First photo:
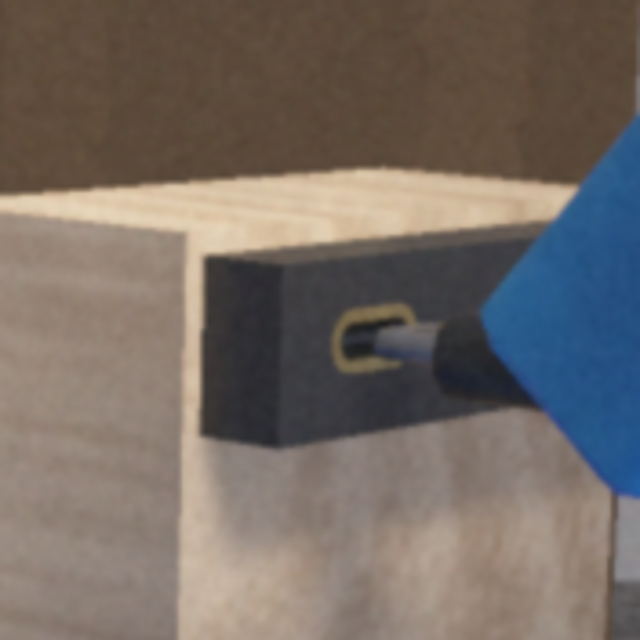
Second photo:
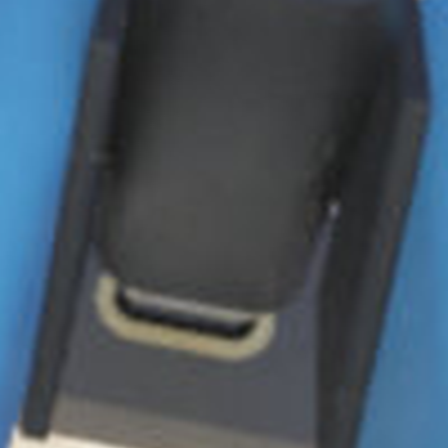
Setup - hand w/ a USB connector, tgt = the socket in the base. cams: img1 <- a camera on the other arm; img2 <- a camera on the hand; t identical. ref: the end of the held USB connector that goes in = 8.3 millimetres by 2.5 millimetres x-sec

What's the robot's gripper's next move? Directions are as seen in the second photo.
It's lined up and straight, so push it straight in.
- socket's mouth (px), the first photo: (374, 338)
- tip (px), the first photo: (405, 340)
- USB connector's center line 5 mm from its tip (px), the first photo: (455, 347)
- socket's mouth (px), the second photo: (185, 307)
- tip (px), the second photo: (189, 292)
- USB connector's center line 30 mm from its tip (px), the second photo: (247, 71)
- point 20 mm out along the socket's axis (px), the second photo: (220, 177)
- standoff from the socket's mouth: 3.1 mm
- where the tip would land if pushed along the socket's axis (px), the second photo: (184, 309)
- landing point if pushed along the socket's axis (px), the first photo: (374, 336)
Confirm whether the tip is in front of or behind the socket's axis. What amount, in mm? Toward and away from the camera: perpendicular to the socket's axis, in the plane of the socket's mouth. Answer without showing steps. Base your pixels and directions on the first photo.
0.0 mm
